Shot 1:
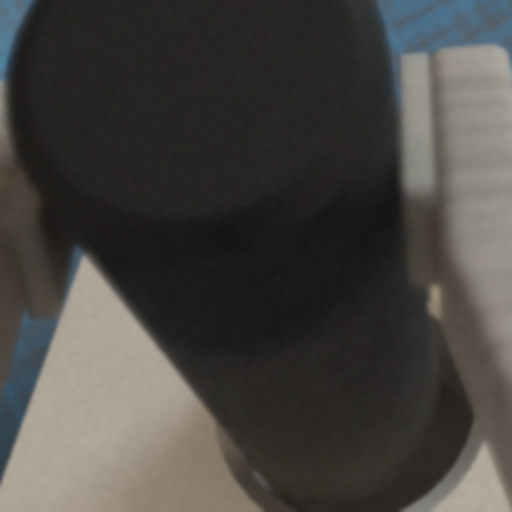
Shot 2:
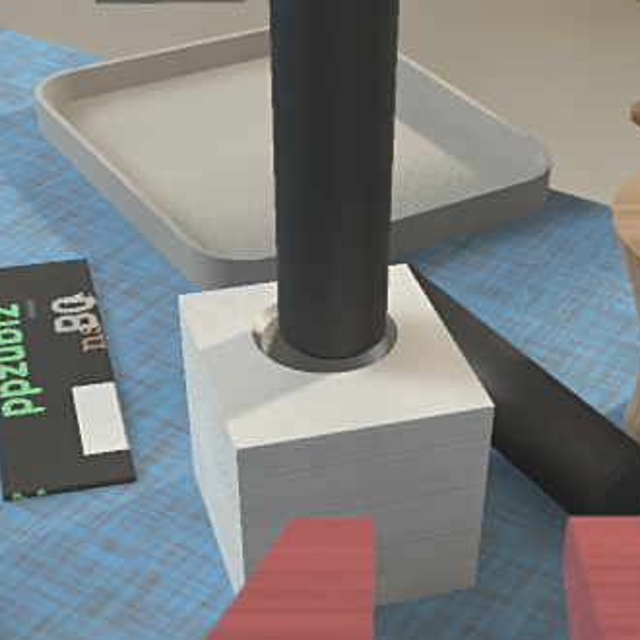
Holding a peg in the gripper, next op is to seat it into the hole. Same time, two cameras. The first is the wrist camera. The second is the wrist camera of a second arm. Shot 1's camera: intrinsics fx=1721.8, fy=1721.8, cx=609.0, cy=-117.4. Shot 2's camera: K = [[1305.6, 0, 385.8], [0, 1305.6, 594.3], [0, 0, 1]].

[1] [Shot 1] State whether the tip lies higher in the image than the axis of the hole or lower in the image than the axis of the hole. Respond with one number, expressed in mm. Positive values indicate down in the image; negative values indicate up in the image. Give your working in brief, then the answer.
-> Tip at [337, 397], hole at [354, 391]
Gap along the axis ≈ 0.2 mm
Pushed straight in, it lands at [337, 398]
Its miss has a component of 7.2 px down in the image
Scale that way ≈ 8.53 px/mm
Offset = 7.2 / 8.53 = 0.8 mm
So: 0.8
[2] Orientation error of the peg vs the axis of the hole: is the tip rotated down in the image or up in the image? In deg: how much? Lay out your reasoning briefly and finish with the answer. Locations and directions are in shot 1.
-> Tip at [337, 397]
50 mm back along its center line: [292, 293]
If it were straight, that would be at [292, 291]
The difference has a component of 1.6 px down in the image
At about 10.59 px/mm, that's 1.6 / 10.59 = 0.2 mm
Its back end leans asin(0.2 / 50) = 0° that way
So: 0°
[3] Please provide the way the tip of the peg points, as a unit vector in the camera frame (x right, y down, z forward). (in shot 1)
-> [-0.06, 0.46, 0.89]
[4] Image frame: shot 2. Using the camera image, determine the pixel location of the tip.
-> [332, 334]
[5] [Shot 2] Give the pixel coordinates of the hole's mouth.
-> [325, 331]
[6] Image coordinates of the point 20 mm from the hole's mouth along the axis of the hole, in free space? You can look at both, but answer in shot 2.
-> [325, 253]
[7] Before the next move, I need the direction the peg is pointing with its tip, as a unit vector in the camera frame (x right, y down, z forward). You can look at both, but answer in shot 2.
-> [-0.03, 0.71, 0.70]
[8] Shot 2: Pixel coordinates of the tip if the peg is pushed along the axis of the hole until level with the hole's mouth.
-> [332, 334]
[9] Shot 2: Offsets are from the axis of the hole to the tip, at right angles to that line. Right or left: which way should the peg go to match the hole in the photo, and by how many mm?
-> Left, 1.7 mm
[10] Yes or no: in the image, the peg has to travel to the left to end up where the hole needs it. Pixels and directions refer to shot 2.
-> Yes
